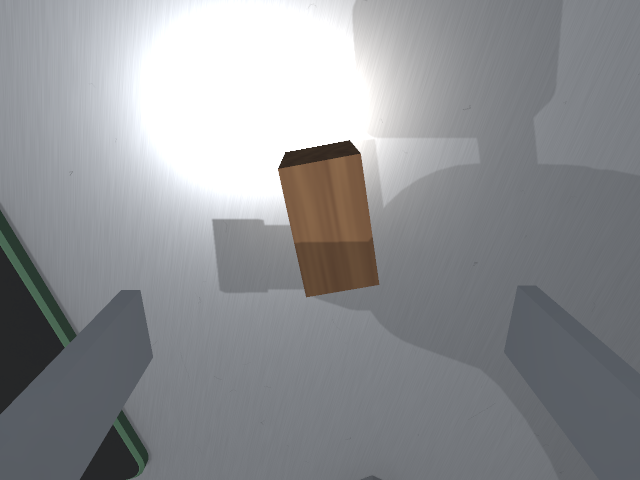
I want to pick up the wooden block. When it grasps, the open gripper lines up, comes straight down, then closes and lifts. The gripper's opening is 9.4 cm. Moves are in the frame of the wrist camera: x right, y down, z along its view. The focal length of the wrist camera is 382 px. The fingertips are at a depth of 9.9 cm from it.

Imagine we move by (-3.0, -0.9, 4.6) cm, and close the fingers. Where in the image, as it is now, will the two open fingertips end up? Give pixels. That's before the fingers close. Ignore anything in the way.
(122, 273) and (371, 270)

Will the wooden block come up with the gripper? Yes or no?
No

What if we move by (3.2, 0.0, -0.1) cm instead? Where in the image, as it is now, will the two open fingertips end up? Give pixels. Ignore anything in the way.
(273, 324) and (636, 320)

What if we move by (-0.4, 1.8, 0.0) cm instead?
(133, 394) and (496, 388)
